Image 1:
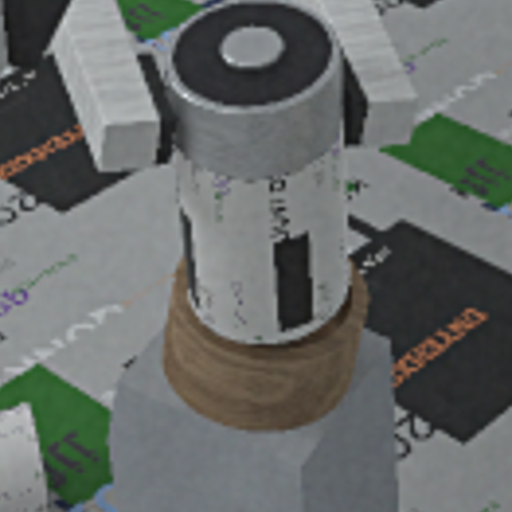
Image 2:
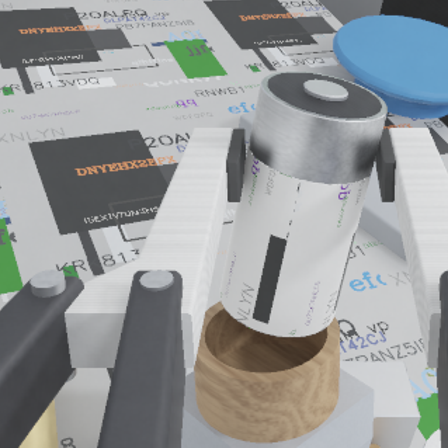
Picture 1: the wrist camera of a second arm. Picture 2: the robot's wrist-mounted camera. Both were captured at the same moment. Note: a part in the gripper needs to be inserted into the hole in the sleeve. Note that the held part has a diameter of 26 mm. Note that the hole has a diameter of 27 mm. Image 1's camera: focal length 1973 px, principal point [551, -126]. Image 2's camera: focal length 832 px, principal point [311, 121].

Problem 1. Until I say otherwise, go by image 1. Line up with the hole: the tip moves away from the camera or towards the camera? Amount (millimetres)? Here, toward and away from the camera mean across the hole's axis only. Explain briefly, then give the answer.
Image 1: tip at [269, 283], hole at [271, 289]
Image 2: tip at [277, 301], hole at [266, 332]
Let g be the gap along the axis, d the offset away from image 1's camera, and s the offset to the right in image 1
s ≈ -0.6 mm
In image 1 it looks 0.9 mm out along the axis: 0.73 g + 0.68 d = 0.9
In image 2 it looks 6.5 mm out along the axis: 0.8 g - 0.53 d + 0.28 s = 6.5
Solving: g = 5.4 mm, d = -4.5 mm
Answer: 4.5 mm away
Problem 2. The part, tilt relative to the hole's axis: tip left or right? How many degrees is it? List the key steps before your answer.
Tip at [269, 283]
50 mm back along its center line: [252, 51]
If it were straight, that would be at [317, 37]
The difference has a component of 60.3 px left
At about 6.75 px/mm, that's 60.3 / 6.75 = 8.9 mm
Its rear end leans asin(8.9 / 50) = 10° that way, so its tip points right
Answer: 10° right
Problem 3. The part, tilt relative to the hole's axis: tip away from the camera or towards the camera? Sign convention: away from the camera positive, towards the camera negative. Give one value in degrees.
6
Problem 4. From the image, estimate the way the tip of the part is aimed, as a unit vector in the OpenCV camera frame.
[-0.03, 0.81, 0.59]
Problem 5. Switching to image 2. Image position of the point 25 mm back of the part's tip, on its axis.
[299, 202]
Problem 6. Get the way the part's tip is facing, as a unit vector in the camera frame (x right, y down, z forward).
[-0.21, 0.91, 0.36]
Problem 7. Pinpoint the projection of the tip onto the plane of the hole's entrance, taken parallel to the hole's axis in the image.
[277, 321]
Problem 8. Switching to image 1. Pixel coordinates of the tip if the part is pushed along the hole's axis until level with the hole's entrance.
[264, 307]
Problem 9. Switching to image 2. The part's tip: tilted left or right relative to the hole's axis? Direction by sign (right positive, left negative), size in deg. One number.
-12
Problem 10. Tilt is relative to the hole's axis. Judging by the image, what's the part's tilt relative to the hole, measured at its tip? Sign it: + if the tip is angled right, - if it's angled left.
-12°
